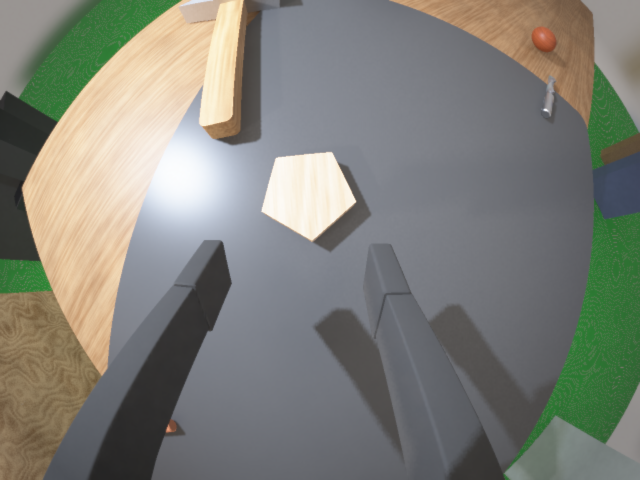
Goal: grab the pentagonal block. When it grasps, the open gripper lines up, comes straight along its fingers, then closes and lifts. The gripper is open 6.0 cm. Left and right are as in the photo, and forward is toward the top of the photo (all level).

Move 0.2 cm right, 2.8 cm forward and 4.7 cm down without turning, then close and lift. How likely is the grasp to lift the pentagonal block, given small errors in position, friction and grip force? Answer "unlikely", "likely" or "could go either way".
unlikely

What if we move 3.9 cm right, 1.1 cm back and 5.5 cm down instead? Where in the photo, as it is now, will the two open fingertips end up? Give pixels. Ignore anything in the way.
(317, 281) and (407, 281)

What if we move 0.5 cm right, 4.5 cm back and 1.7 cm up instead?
(231, 375) and (384, 380)

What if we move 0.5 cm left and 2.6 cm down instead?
(235, 263) and (347, 266)

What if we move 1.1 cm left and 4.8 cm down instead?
(238, 262) and (333, 265)

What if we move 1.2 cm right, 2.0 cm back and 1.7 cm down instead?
(261, 303) and (381, 305)

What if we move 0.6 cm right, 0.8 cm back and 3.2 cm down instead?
(258, 277) and (365, 279)

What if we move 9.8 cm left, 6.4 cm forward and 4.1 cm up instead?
(55, 130) and (126, 101)
